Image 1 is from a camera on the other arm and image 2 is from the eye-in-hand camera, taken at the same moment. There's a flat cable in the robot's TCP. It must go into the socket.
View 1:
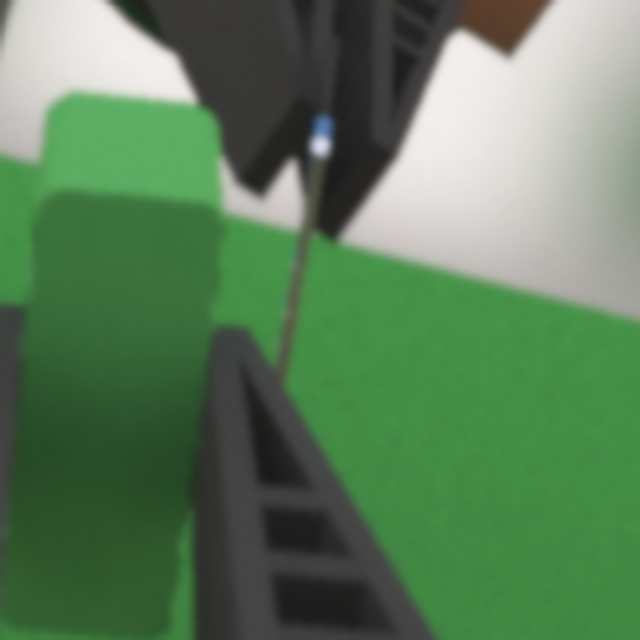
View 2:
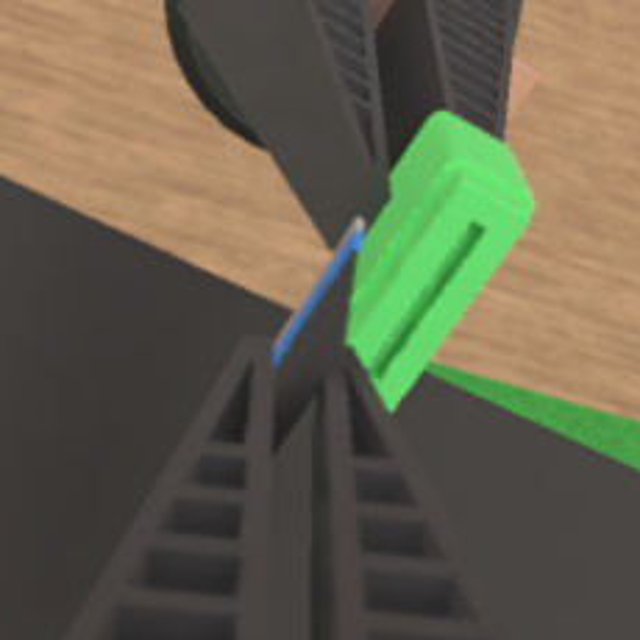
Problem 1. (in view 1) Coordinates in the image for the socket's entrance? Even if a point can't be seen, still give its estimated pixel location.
(109, 286)
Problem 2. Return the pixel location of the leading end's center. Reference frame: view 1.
(296, 285)
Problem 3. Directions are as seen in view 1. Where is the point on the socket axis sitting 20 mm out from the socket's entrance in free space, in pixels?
(111, 192)
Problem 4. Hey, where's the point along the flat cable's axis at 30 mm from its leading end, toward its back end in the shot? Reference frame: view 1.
(312, 175)
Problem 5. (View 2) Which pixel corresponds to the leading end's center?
(309, 296)
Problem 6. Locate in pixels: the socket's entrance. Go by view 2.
(424, 303)
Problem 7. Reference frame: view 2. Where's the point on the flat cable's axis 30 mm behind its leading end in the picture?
(287, 409)
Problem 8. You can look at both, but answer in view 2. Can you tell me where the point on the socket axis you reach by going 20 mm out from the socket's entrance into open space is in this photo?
(443, 375)
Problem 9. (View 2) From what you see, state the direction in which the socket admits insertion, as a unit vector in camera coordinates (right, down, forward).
[-0.01, -0.37, 0.93]
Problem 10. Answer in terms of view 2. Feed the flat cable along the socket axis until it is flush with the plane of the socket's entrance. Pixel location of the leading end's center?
(305, 263)
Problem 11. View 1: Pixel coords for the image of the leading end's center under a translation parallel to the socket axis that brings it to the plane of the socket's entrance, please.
(304, 336)
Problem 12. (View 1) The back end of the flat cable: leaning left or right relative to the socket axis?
Right
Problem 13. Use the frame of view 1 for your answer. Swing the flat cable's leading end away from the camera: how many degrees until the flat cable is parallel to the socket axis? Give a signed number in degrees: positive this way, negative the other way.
4
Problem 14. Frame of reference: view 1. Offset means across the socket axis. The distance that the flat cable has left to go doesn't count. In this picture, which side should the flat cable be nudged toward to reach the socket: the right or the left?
It should be nudged toward the left.
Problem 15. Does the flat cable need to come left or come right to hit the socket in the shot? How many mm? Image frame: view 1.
Left, 16.9 mm
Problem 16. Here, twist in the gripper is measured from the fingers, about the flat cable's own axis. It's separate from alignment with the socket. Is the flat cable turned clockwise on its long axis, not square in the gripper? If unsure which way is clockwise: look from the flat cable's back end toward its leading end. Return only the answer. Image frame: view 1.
Yes
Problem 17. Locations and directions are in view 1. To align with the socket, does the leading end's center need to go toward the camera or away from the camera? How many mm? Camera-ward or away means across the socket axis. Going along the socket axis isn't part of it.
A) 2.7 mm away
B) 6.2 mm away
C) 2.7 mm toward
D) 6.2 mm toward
D
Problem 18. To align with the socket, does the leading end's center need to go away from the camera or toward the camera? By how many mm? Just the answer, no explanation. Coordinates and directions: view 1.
Toward, 6.2 mm
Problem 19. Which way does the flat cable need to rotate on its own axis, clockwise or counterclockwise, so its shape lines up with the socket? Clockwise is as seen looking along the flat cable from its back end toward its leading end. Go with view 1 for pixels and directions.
Clockwise
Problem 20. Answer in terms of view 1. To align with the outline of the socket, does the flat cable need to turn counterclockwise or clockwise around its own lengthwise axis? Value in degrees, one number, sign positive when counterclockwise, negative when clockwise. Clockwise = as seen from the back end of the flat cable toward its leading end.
-2
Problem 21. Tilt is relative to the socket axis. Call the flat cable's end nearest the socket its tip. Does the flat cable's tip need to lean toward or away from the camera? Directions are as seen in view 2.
It needs to lean toward the camera.
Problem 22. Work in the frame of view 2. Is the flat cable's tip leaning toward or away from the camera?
It's leaning away from the camera.
